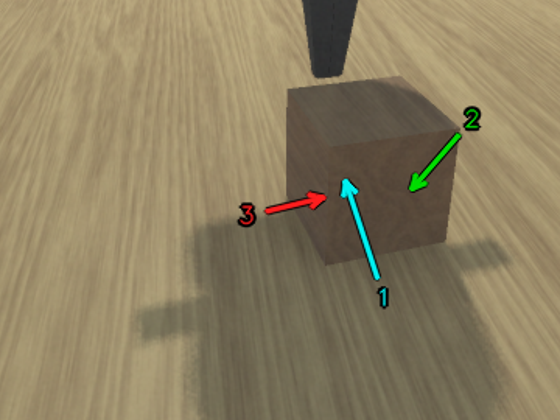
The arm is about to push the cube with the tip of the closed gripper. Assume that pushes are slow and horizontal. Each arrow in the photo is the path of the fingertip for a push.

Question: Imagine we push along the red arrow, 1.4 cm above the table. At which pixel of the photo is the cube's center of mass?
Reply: [365, 164]

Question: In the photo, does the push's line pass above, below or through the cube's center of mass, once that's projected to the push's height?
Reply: Through it

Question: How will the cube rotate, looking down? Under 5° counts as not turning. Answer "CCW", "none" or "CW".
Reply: none
